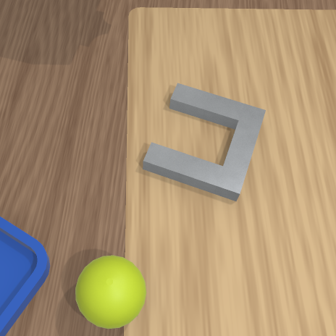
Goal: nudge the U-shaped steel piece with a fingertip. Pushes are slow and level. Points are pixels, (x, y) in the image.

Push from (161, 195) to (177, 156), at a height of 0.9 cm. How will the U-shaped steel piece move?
It slides, and turns clockwise by about 10° (seen from above).
